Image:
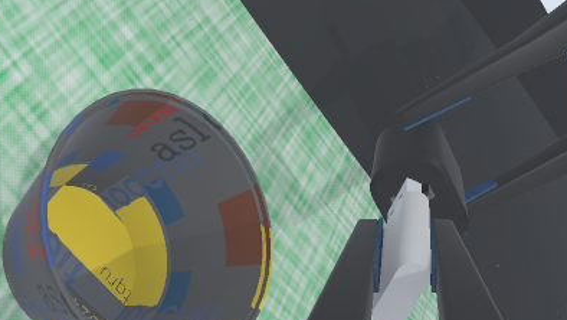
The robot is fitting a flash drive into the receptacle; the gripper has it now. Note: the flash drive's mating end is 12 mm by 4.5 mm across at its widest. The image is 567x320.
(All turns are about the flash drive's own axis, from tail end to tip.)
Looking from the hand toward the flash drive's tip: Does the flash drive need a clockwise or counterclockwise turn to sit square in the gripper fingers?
Counterclockwise
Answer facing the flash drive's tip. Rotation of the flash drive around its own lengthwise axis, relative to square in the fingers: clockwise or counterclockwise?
Counterclockwise
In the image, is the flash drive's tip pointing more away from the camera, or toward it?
Away
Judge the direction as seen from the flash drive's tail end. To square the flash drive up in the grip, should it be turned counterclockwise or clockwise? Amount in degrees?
25.7° counterclockwise
